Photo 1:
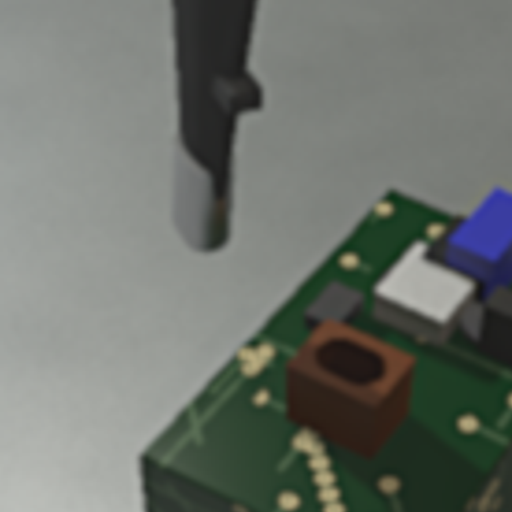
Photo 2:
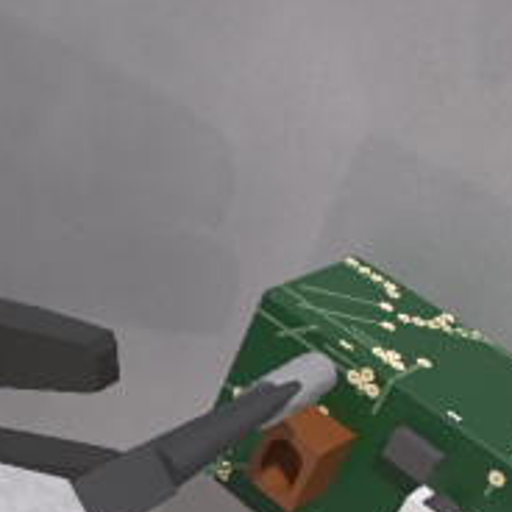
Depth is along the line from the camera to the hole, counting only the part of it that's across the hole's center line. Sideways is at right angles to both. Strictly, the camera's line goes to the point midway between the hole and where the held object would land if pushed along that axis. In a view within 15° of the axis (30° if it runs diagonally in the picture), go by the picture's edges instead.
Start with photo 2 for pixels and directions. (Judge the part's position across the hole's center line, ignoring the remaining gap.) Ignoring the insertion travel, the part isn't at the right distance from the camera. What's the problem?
It's too close to the camera.

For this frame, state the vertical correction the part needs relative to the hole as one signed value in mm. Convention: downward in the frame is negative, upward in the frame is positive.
-7.6 mm

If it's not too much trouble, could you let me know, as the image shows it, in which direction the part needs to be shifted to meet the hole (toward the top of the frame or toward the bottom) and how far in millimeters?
Toward the bottom of the frame, 7.6 mm

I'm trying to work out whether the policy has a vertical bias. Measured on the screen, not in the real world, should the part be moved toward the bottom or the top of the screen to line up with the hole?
Bottom

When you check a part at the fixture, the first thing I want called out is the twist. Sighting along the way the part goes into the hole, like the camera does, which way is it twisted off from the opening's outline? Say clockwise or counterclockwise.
clockwise

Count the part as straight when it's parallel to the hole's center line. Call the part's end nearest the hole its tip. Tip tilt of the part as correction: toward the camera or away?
As correction, the tip should be tilted 2° away from the camera.

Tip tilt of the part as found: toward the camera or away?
As found, the tip is tilted 2° toward the camera.

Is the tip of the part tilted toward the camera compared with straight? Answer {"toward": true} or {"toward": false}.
{"toward": true}

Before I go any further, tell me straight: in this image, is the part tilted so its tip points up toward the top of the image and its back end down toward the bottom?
Yes

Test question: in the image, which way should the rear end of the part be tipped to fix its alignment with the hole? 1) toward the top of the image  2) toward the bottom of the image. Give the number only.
1

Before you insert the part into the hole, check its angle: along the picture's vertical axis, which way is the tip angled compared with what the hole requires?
Up
